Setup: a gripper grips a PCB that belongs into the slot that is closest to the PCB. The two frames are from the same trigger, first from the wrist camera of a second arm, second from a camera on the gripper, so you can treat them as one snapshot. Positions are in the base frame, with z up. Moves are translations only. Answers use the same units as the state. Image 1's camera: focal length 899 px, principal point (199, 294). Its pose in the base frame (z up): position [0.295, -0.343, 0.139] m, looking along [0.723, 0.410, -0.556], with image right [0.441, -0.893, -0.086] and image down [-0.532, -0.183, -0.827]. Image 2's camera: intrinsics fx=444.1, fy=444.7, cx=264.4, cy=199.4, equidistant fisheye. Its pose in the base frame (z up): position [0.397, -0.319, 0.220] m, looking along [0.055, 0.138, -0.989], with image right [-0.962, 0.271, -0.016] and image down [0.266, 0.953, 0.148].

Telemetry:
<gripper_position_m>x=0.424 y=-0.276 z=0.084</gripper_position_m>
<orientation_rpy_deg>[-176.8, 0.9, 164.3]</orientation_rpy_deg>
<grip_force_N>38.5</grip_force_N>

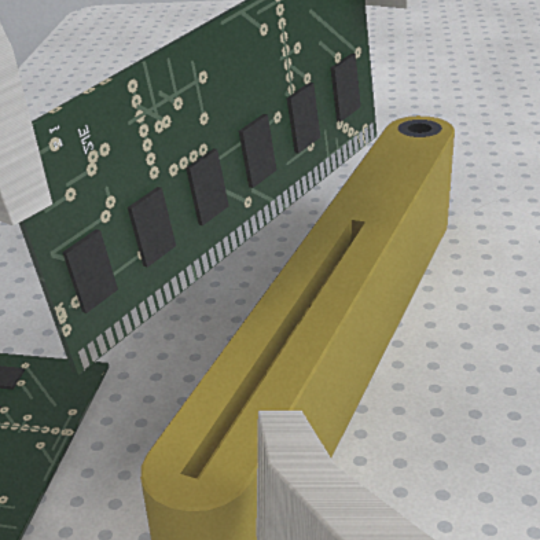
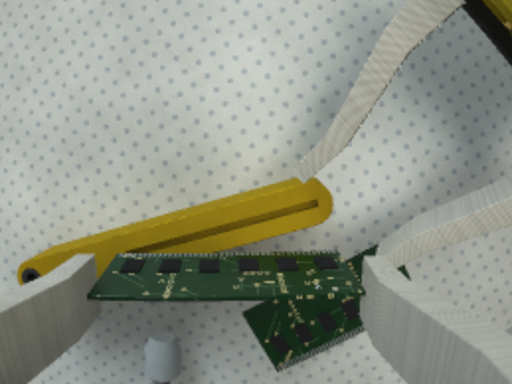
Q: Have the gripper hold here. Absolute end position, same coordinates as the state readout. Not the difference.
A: x=0.424 y=-0.276 z=0.084
